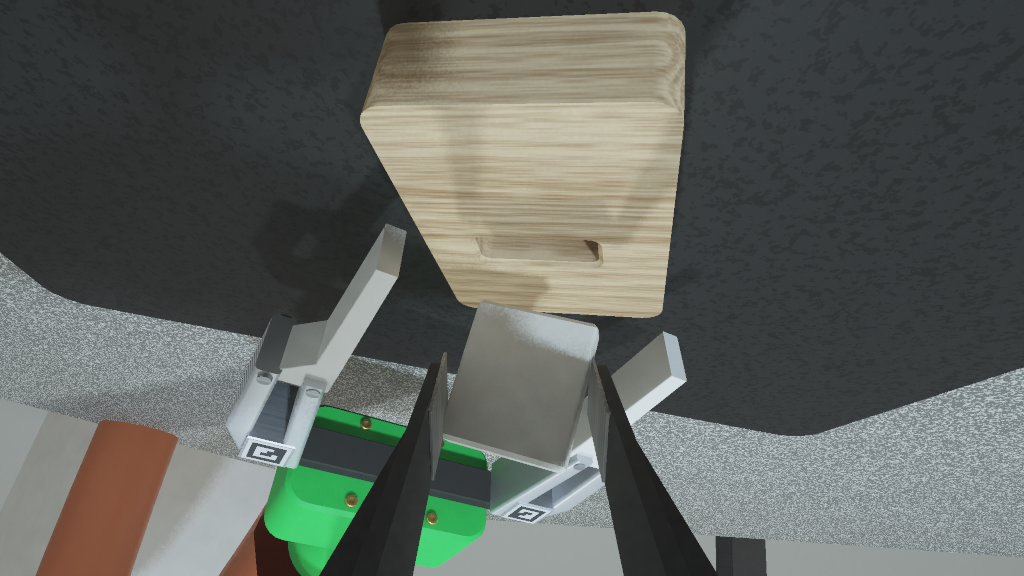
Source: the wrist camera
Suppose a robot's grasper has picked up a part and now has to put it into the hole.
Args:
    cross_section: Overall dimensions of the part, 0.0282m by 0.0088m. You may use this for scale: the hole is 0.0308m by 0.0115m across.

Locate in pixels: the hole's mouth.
(536, 252)

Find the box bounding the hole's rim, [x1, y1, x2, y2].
[472, 239, 599, 266]

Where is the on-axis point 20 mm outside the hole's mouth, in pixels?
(526, 325)

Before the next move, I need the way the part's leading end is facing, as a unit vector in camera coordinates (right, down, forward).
[0.27, -0.91, 0.31]

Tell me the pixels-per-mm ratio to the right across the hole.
4.0

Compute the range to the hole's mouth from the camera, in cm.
15.5 cm

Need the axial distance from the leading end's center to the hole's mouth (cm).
1.89

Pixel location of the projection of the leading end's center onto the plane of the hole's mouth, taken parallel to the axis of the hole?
(549, 246)

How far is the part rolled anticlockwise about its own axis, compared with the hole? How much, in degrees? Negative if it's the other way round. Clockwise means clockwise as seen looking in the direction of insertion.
-2

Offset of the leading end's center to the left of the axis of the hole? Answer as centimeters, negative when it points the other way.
-0.29

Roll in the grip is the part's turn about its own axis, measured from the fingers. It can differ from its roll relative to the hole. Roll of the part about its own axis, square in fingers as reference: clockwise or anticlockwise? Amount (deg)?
10° anticlockwise

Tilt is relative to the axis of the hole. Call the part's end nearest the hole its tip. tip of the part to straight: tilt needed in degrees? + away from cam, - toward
+7°

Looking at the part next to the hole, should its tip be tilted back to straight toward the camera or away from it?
Its tip should be tilted back away from the camera.

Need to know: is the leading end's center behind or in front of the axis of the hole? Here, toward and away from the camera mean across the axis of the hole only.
In front

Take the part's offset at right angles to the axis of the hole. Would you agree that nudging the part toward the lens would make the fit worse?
Yes

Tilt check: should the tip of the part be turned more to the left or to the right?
left

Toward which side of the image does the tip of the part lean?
Right

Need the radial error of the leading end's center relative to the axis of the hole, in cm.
0.48
